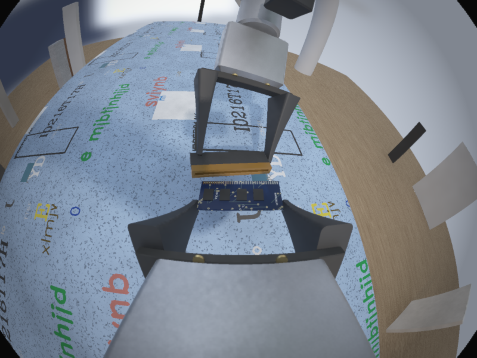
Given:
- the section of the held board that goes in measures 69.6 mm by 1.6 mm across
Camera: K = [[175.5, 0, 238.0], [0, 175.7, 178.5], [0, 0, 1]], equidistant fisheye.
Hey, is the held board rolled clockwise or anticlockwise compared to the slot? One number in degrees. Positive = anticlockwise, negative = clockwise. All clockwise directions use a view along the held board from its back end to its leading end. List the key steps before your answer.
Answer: Across its leading end, its midline runs from x=203, y=181 to x=276, y=181
Matched to the slot, that would run from x=203, y=175 to x=274, y=186
So it's rolled about 12° anticlockwise
Final answer: 12

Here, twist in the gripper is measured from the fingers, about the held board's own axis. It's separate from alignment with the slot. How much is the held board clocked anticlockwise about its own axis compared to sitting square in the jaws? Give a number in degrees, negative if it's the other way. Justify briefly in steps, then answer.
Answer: Across its leading end, its midline runs from x=203, y=181 to x=276, y=181
Square in the fingers, that would run from x=203, y=181 to x=276, y=181
So it's rolled about 0°
Final answer: 0

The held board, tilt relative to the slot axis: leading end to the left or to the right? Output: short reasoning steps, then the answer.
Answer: Leading end at x=240, y=181
30 mm back along its center line: x=240, y=209
If it were straight, that would be at x=250, y=209
The difference has a component of 9.3 px to the left
At about 1.25 px/mm, that's 9.3 / 1.25 = 7.4 mm
Its back end leans asin(7.4 / 30) = 14° that way, so its leading end points to the right
Final answer: right

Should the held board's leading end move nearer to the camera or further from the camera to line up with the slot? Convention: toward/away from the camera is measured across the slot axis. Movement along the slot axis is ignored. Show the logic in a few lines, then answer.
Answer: Leading end at x=240, y=181, slot at x=234, y=172
Gap along the axis ≈ 9.4 mm
Pushed straight in, it lands at x=237, y=173
Its miss has a component of 2.4 px further from the camera
Scale that way ≈ 0.69 px/mm
Offset = 2.4 / 0.69 = 3.5 mm
Final answer: nearer

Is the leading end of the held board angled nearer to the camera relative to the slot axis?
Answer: no

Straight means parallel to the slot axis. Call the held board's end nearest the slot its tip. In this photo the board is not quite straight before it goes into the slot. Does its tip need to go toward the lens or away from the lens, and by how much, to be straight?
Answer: Toward the lens, 7°
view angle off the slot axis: 50°
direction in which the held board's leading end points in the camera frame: [0.01, -0.74, 0.67]
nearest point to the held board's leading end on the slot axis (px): x=236, y=180
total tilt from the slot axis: 16°
